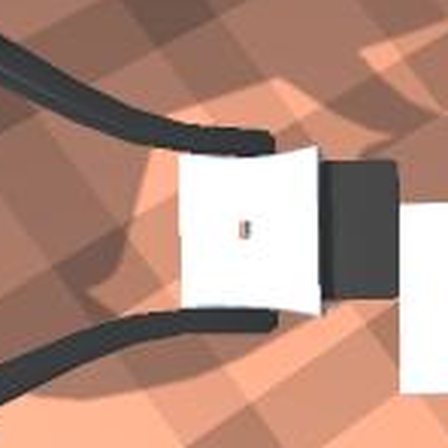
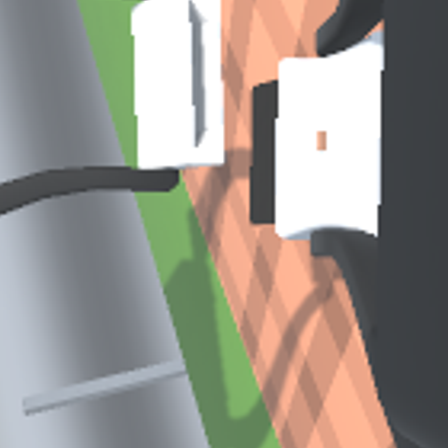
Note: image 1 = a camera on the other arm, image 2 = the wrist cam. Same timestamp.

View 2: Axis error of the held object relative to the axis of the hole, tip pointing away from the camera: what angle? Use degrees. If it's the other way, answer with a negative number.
1
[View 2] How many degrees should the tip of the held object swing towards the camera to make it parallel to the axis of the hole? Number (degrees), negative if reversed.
1
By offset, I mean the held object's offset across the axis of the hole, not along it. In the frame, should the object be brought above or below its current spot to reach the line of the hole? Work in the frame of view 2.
Above
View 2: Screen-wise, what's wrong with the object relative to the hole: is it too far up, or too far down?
It's too far down on the screen.
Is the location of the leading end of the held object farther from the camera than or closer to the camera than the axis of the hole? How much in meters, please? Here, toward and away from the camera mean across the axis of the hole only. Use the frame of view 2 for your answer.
farther, 0.0079 m
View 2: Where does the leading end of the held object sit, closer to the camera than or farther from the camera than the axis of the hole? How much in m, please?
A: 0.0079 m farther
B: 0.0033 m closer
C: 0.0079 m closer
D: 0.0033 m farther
A
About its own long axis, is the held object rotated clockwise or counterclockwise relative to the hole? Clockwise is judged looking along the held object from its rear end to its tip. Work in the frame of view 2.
clockwise
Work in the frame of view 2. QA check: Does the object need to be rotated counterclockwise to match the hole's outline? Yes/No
Yes
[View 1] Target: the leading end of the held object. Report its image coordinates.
(399, 230)
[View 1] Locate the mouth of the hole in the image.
(401, 301)
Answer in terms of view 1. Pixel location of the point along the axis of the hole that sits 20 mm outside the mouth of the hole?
(301, 303)
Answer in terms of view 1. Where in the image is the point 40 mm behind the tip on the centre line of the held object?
(212, 235)
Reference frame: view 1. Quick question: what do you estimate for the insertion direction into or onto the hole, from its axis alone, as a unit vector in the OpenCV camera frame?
[1.00, -0.01, -0.10]
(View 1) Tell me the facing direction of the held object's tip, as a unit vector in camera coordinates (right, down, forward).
[1.00, -0.02, -0.07]
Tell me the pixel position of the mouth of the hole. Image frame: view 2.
(204, 74)
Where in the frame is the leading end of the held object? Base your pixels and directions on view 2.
(258, 156)
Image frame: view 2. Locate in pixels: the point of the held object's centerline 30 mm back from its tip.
(341, 143)
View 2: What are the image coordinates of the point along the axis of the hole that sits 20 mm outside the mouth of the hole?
(256, 59)
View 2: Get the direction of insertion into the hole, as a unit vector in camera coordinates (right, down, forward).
[-0.53, -0.01, 0.84]
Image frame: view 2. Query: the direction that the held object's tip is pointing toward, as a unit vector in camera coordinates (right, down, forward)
[-0.51, -0.01, 0.86]
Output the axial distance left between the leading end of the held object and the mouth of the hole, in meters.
0.0014 m
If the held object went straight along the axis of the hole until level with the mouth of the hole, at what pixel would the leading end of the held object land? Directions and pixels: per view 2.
(254, 156)
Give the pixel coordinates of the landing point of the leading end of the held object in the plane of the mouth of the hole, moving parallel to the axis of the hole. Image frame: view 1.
(405, 230)
